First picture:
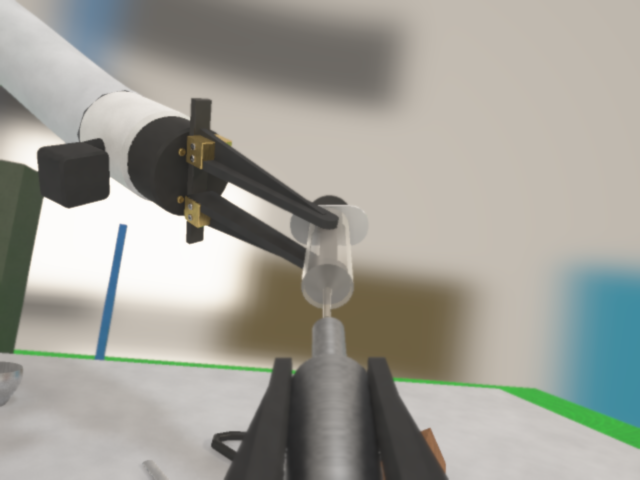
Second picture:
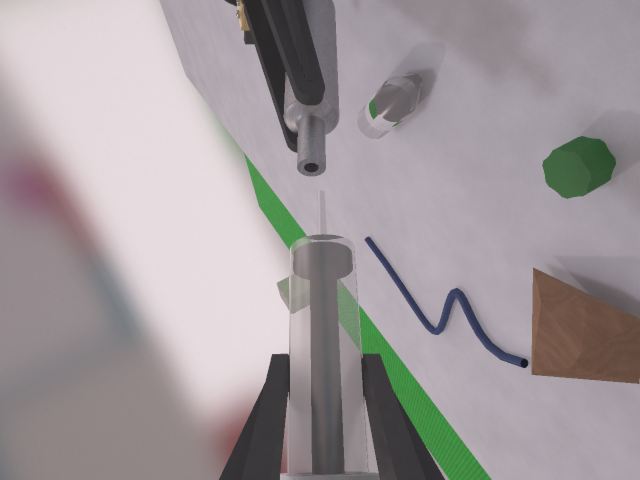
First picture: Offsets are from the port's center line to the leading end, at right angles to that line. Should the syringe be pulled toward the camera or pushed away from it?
pulled
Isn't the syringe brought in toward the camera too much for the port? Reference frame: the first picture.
No
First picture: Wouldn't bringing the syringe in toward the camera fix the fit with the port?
Yes
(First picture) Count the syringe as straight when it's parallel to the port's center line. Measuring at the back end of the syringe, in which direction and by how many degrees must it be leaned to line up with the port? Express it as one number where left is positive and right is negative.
+2°
